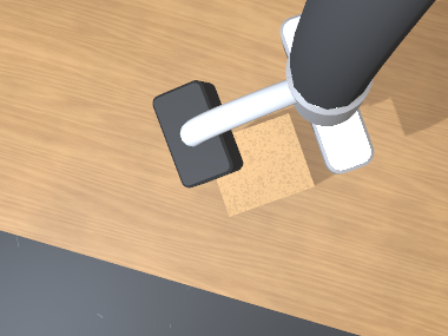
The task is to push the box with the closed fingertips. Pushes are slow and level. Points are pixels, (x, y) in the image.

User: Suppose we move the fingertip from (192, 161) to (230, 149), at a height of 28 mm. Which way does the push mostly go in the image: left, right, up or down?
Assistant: right

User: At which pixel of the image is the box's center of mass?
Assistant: (262, 165)

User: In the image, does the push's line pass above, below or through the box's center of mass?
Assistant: Above it

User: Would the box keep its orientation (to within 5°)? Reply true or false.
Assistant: false
